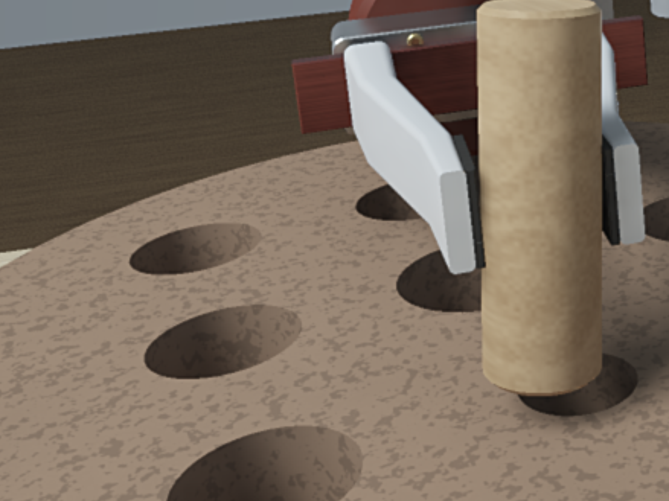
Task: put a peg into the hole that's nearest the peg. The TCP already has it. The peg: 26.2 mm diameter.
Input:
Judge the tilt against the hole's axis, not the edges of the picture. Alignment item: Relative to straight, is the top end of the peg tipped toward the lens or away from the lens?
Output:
The top end is tipped 4° away from the lens.

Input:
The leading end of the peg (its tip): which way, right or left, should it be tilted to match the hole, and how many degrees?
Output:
Right, 5°

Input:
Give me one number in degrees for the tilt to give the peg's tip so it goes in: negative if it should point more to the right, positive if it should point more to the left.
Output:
-5°

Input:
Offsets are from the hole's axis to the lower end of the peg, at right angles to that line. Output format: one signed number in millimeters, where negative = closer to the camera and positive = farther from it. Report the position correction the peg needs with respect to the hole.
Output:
9

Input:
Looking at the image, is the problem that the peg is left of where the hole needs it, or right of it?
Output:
It's left of it.

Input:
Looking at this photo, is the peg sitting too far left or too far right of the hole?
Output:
It's sitting too far left.

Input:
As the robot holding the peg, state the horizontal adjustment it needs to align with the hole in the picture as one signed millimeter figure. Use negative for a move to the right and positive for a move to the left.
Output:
-8 mm
